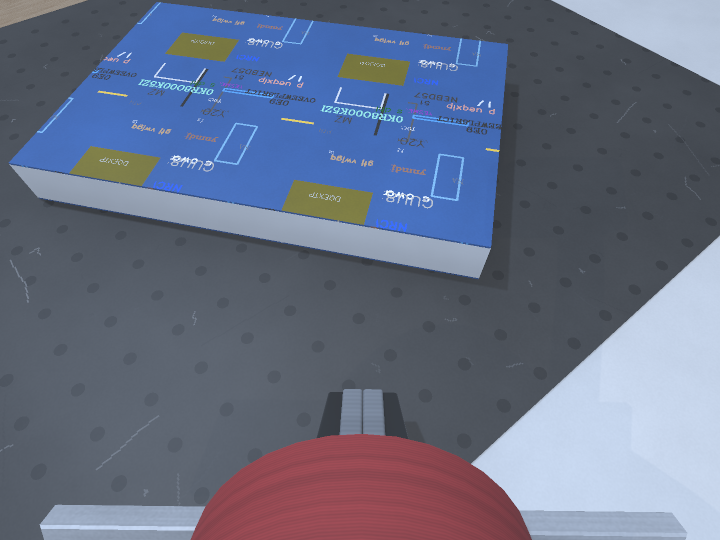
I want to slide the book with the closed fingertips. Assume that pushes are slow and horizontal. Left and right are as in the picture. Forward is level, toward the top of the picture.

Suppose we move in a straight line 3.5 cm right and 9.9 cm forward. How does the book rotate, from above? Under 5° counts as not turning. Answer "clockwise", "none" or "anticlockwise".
anticlockwise

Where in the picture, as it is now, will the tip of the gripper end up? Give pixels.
(441, 185)

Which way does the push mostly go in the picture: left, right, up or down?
up

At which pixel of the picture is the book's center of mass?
(289, 116)

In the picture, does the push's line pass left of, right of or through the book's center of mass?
Right of it
